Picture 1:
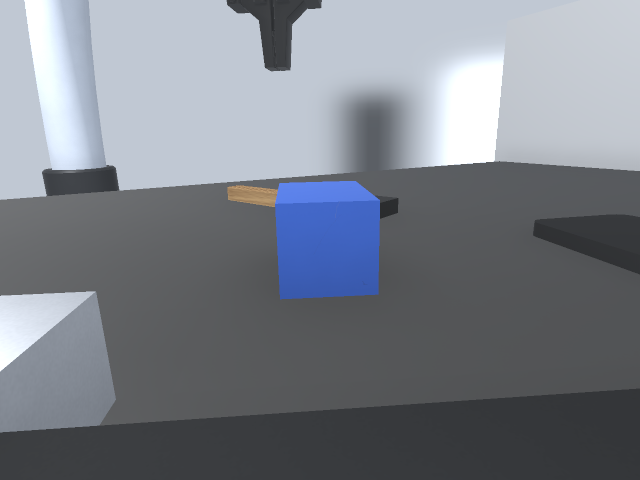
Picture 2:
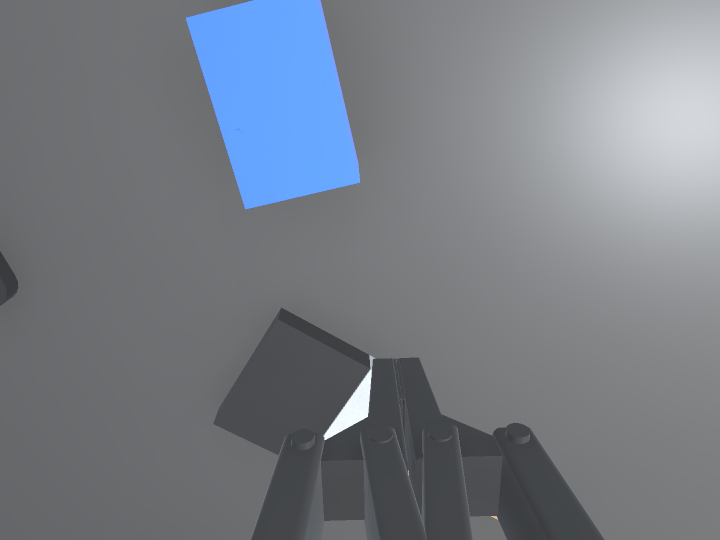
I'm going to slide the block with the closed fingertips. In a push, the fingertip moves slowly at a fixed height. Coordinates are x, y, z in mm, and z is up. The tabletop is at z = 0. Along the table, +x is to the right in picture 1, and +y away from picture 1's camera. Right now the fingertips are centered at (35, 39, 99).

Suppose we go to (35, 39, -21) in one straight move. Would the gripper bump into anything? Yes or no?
Yes
